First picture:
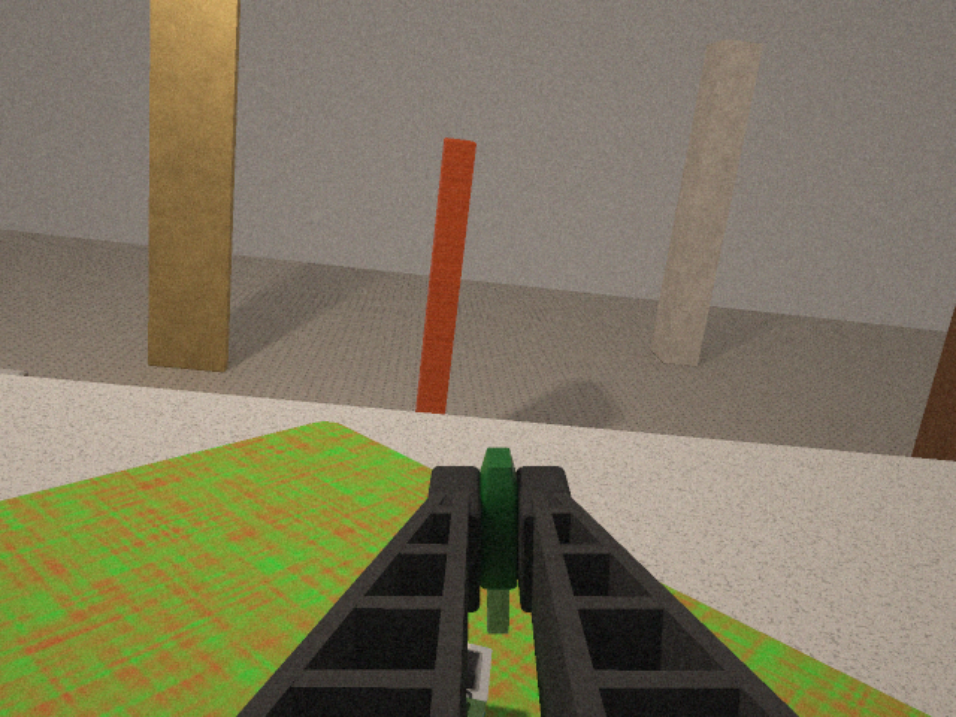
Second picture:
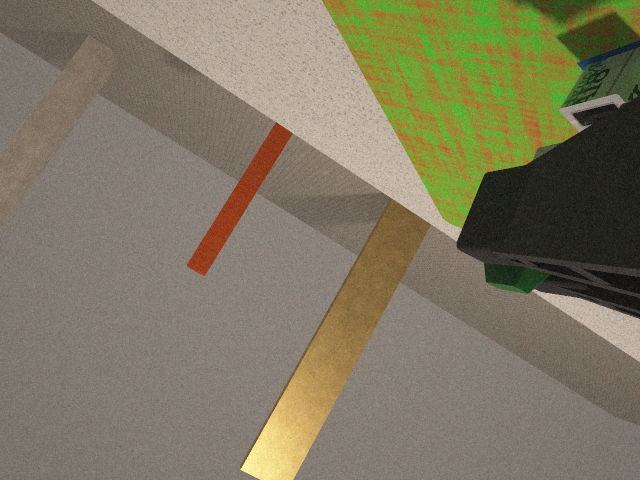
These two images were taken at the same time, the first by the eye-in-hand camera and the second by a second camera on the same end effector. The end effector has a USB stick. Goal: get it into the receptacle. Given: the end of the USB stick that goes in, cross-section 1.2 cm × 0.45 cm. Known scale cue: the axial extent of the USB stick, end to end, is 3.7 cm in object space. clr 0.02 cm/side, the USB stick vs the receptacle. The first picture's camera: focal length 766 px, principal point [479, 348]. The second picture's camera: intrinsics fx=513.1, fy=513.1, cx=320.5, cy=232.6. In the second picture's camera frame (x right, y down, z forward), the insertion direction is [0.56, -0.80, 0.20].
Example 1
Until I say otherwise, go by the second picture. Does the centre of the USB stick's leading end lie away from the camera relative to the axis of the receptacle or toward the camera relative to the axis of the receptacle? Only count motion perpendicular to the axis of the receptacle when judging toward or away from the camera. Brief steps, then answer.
The second picture: leading end at [561, 147], receptacle at [597, 115]
The first picture: leading end at [497, 618], receptacle at [467, 668]
Let g be the gap along the axis, d the offset away from the second picture's camera, and s the offset to the right in the second picture
s ≈ -3.4 mm
In the second picture it looks 10.0 mm out along the axis: 0.81 g + 0.59 d + 0.01 s = 10.0
In the first picture it looks 3.7 mm across the axis (right is positive): -0.64 d - 0.77 s = 3.7
Solving: g = 13.6 mm, d = -1.7 mm
=> Toward
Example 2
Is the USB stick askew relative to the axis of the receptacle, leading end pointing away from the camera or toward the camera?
Toward
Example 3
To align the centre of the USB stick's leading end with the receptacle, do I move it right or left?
Right
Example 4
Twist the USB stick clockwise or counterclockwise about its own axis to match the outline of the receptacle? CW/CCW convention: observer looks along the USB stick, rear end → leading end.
Clockwise
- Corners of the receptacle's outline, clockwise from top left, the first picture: [459, 648], [480, 653], [476, 690], [453, 685]
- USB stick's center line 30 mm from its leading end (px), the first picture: [498, 489]
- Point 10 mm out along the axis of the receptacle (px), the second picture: [579, 145]
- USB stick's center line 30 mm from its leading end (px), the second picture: [517, 259]
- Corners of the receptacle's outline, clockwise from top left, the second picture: [571, 113], [614, 103], [625, 116], [582, 126]
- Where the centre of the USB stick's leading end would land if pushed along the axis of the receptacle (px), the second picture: [586, 105]
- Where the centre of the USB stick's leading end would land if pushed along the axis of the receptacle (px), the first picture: [484, 670]
